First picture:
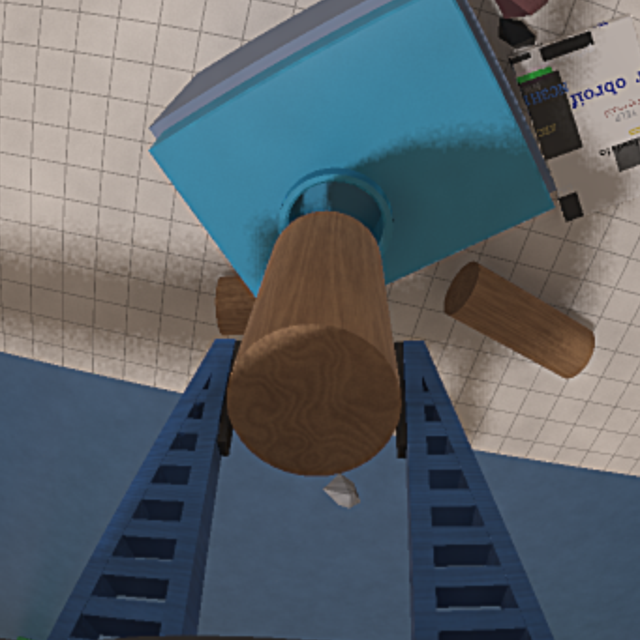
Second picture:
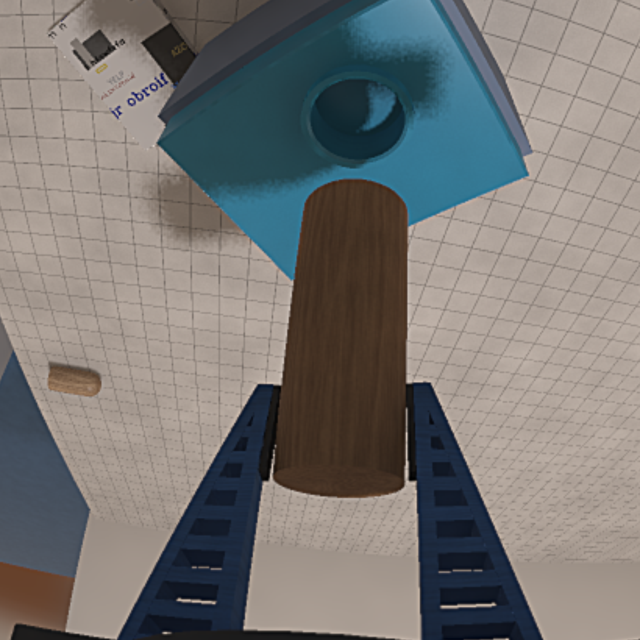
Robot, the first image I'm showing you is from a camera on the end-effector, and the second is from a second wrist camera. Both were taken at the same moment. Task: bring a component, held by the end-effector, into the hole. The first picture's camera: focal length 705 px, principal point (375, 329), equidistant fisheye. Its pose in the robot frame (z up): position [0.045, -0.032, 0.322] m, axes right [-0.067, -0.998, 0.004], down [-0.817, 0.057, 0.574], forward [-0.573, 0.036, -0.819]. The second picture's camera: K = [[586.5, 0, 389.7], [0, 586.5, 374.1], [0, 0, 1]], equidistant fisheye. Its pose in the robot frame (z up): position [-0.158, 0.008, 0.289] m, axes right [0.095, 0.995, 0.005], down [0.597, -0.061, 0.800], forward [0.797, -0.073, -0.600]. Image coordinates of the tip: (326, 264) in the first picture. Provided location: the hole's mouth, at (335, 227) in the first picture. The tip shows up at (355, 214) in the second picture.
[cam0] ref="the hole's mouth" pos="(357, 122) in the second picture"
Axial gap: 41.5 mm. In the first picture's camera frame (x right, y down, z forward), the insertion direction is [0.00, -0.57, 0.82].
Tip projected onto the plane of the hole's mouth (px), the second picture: (360, 144)
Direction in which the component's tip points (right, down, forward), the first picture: [-0.04, -0.39, 0.92]
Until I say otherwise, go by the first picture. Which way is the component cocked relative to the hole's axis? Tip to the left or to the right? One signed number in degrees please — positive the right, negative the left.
0
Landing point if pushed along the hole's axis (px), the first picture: (333, 203)
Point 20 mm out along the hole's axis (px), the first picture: (332, 255)
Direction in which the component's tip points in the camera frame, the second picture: [0.02, -0.91, 0.42]
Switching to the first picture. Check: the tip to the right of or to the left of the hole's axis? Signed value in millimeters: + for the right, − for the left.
-2
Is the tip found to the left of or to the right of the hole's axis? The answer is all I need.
Left
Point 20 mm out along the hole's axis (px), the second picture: (354, 151)
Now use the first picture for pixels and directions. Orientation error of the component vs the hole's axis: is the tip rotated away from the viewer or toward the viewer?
Away
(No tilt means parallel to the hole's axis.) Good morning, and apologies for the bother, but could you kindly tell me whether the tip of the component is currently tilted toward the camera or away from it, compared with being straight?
Away
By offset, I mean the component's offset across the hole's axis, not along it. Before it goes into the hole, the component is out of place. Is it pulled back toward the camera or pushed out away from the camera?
Pulled back
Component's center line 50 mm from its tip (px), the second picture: (345, 365)
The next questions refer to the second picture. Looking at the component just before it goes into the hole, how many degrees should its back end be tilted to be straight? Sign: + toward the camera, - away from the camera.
+12°
